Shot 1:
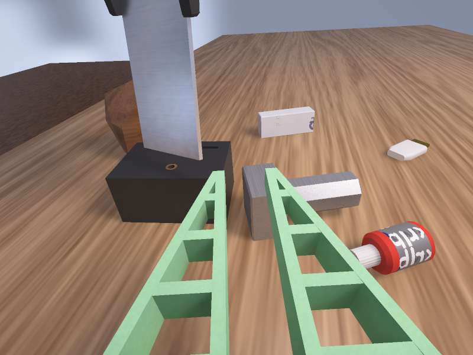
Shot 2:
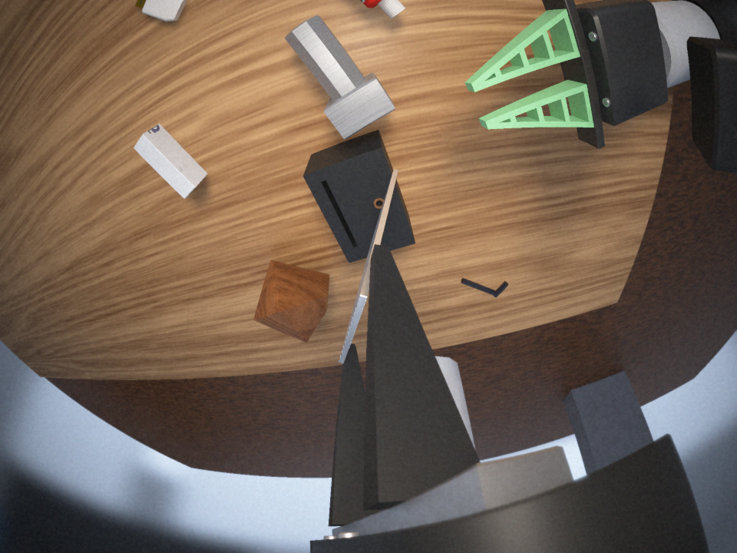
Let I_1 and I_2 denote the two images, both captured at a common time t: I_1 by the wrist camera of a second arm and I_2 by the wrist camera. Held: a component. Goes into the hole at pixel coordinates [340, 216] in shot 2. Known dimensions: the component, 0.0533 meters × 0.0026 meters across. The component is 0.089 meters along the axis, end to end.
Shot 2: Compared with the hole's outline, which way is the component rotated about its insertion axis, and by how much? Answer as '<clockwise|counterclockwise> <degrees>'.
clockwise 33
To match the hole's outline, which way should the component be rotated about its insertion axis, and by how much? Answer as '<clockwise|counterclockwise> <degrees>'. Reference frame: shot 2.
counterclockwise 33
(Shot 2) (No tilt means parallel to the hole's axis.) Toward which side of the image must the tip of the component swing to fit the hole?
Left
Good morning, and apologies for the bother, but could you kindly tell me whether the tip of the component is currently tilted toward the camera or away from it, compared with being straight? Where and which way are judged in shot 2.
Toward
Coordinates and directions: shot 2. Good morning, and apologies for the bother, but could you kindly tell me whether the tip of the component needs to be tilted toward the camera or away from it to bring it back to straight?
Away
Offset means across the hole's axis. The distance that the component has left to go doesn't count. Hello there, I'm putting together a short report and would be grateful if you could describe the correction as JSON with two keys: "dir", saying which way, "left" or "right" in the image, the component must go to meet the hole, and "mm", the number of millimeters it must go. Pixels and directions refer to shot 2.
{"dir": "left", "mm": 27}
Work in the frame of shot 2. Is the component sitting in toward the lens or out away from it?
in
